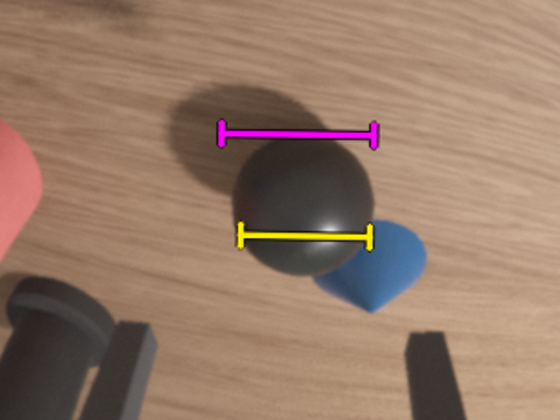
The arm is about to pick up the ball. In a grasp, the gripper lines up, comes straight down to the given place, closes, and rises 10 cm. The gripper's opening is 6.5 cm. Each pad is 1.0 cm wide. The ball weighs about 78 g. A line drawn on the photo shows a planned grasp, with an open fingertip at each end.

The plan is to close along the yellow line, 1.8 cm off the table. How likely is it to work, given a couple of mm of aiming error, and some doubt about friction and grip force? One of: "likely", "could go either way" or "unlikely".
unlikely
